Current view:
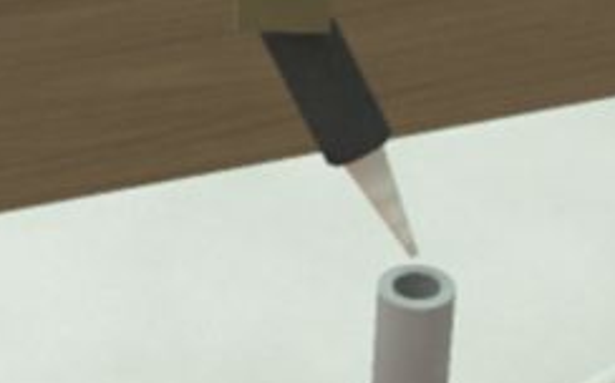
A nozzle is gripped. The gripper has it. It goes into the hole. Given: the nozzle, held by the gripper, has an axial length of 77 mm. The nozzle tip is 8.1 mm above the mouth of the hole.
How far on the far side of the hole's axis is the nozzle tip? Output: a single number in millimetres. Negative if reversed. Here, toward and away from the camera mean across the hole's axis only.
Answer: -2.9
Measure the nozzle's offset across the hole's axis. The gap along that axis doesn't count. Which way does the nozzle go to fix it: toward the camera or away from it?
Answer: Away from the camera, 2.9 mm.
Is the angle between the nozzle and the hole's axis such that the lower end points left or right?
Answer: right
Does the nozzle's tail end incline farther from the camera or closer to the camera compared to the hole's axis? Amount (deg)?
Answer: farther, 17.8 degrees
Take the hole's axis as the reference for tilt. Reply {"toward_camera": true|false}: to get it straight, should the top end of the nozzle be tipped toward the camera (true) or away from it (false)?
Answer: {"toward_camera": true}
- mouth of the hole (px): (416, 286)
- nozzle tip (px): (415, 256)
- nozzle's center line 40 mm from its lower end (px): (311, 54)
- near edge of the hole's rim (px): (415, 300)
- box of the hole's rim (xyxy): [391, 272, 441, 300]
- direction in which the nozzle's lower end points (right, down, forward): [0.45, 0.87, 0.19]
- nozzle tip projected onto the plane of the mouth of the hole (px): (412, 294)
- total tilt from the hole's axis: 34.5 degrees
